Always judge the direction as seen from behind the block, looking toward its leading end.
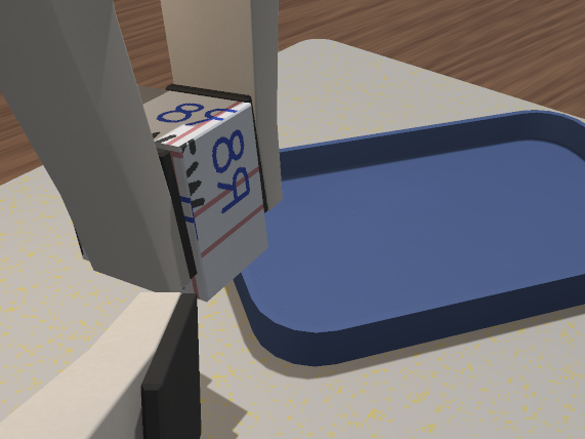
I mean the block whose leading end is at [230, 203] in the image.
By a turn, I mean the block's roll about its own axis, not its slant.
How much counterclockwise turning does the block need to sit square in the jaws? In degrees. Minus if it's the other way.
-2
